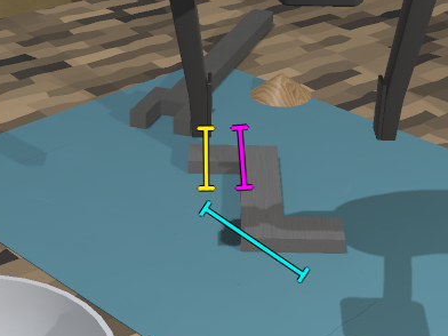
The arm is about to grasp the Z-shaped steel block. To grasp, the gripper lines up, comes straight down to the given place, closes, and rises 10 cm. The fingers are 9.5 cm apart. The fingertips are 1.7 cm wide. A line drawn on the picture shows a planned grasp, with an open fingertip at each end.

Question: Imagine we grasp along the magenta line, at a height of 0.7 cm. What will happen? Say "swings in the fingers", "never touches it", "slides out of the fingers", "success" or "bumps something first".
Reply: bumps something first
